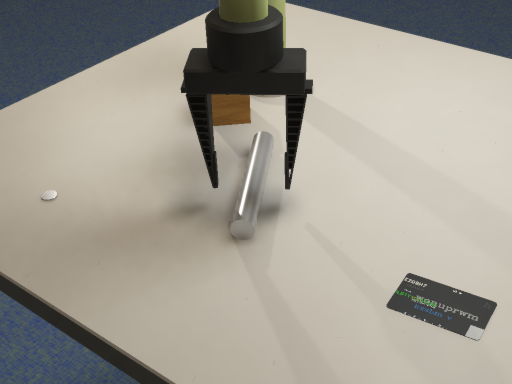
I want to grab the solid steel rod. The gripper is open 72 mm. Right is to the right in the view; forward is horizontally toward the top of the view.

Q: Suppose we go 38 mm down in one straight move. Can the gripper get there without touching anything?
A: No
